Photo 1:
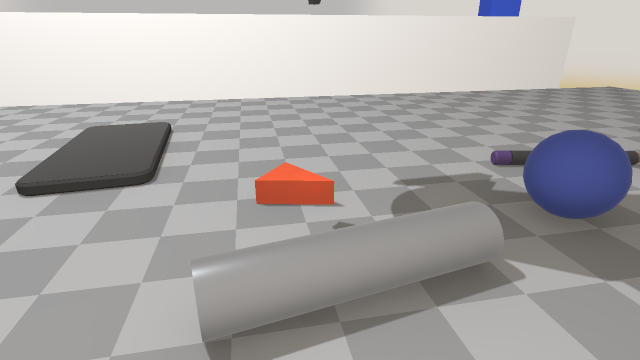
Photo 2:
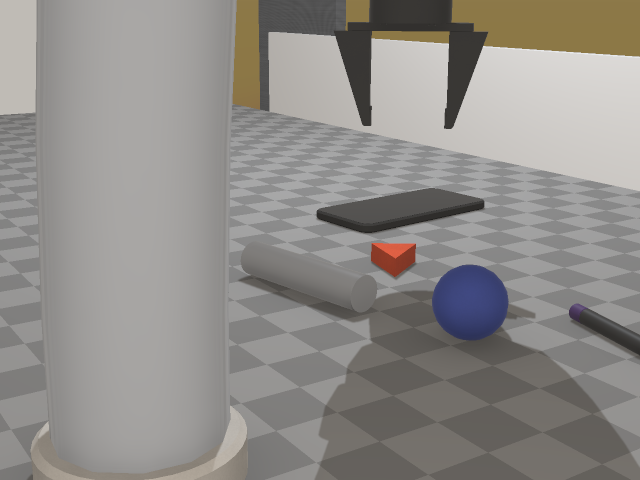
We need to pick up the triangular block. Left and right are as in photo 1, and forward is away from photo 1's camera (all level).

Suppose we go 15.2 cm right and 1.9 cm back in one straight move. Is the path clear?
Yes
